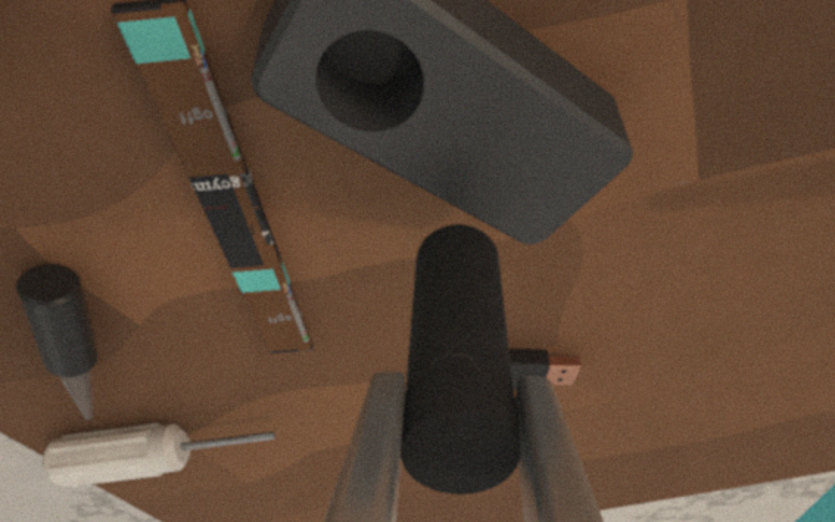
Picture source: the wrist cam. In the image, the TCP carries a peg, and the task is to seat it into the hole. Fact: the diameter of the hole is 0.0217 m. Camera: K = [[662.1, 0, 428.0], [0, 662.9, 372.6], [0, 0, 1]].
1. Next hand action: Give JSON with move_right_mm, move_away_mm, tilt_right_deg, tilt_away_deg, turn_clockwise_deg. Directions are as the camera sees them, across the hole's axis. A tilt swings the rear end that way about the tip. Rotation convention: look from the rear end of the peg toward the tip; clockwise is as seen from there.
{"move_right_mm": -17.5, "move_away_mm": -40.9, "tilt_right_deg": 3, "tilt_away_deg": 15, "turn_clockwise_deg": 0}
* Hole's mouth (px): x=370, y=84
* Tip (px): x=457, y=262
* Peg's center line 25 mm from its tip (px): x=458, y=322
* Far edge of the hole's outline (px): x=375, y=131
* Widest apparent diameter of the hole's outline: 109 px
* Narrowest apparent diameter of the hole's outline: 100 px
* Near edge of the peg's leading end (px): x=458, y=224
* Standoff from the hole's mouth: 9.8 mm
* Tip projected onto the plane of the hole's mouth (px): x=455, y=234
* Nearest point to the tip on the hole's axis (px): x=369, y=113
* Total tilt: 15°
